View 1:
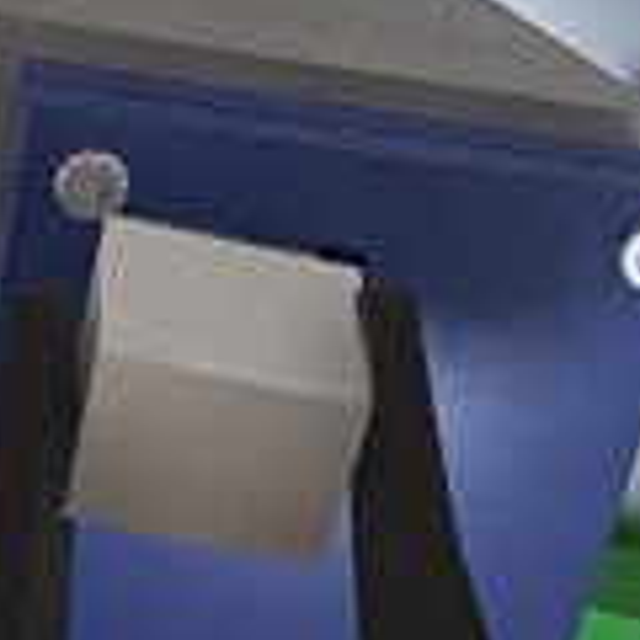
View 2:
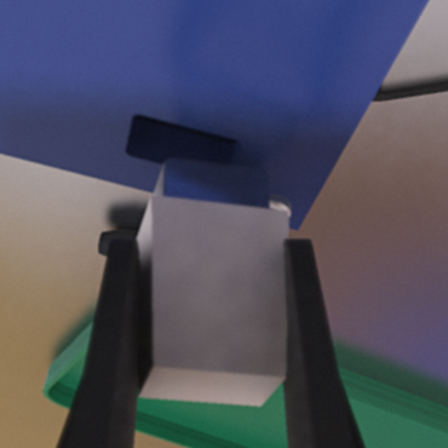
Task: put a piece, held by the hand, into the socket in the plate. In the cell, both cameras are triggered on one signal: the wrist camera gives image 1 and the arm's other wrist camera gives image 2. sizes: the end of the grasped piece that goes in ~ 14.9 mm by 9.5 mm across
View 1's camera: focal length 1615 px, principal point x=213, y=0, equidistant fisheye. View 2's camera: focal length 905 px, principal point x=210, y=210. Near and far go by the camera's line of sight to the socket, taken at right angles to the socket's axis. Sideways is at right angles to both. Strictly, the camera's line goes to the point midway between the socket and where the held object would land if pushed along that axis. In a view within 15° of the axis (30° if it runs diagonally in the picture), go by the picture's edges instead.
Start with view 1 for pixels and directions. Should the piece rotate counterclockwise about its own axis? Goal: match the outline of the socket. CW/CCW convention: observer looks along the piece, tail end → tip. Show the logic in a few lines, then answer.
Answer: Across its tip, its midline runs from x=124, y=267 to x=302, y=306
Matched to the socket, that would run from x=124, y=270 to x=303, y=303
So it's rolled about 2° clockwise
So: Yes
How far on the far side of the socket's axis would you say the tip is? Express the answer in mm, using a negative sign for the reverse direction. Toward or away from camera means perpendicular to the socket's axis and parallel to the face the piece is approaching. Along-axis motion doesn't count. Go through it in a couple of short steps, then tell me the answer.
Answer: View 1: tip at x=214, y=287, socket at x=263, y=300
View 2: tip at x=210, y=179, socket at x=182, y=148
Let g be the gap along the axis, d the offset away from view 1's camera, and s the offset to the right in view 1
s ≈ -3.1 mm
In view 1 it looks -2.6 mm out along the axis: 0.44 g + 0.9 d + 0.02 s = -2.6
In view 2 it looks 3.4 mm out along the axis: 0.81 g - 0.49 d + 0.32 s = 3.4
Solving: g = 2.9 mm, d = -4.2 mm
So: -4.2
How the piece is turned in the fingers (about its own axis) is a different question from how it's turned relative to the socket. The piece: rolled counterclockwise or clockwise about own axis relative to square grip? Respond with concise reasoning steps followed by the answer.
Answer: Across its tip, its midline runs from x=124, y=267 to x=302, y=306
Square in the fingers, that would run from x=122, y=287 to x=305, y=287
So it's rolled about 13° clockwise
So: Clockwise
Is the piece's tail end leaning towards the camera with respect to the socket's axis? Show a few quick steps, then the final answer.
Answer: Tip at x=214, y=287
30 mm back along its center line: x=214, y=457
If it were straight, that would be at x=299, y=473
The difference has a component of 47.1 px towards the camera
At about 14.09 px/mm, that's 47.1 / 14.09 = 3.3 mm
Its tail end leans asin(3.3 / 30) = 6° that way, so its tip points away from the camera
So: Yes
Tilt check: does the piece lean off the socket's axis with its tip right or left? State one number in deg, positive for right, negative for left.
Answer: 8
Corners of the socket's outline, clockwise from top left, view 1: x=180, y=227, x=371, y=251, x=342, y=368, x=155, y=348
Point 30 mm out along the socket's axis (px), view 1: x=358, y=481
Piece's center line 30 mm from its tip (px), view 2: x=210, y=381
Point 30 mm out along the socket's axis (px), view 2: x=137, y=338
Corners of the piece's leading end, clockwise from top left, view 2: x=167, y=156, x=266, y=169, x=249, y=201, x=155, y=190
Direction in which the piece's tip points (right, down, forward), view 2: [0.00, -0.86, 0.51]
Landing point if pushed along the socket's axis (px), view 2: x=213, y=163
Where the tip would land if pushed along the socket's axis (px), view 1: x=208, y=273
